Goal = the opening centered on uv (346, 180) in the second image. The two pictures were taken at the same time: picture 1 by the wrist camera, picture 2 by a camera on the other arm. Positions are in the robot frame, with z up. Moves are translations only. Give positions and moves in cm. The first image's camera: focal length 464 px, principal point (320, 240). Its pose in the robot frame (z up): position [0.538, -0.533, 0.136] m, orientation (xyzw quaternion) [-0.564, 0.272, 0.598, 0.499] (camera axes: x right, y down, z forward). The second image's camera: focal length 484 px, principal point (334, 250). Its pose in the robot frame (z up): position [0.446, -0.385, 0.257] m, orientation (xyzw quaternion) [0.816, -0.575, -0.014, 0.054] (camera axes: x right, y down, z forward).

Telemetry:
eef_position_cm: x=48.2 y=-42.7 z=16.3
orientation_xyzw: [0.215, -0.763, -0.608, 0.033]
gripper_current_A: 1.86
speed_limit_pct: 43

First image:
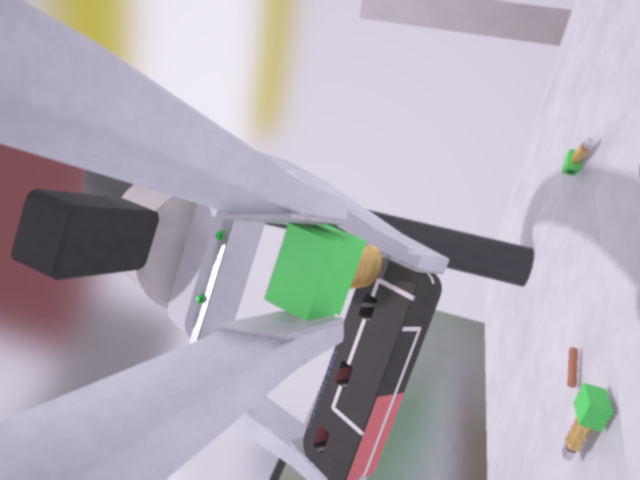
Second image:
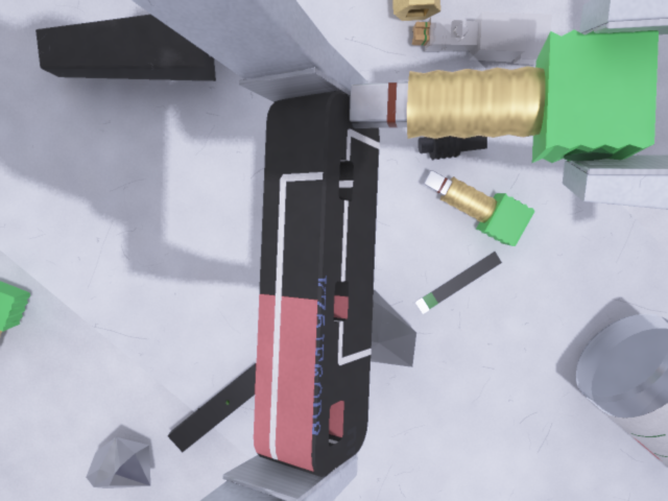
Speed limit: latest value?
43%

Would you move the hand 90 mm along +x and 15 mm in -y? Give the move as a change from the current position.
x=9.0 y=-1.5 z=0.0

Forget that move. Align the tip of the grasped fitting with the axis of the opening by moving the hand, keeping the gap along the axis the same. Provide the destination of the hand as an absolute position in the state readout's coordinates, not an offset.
x=46.7 y=-43.2 z=16.4
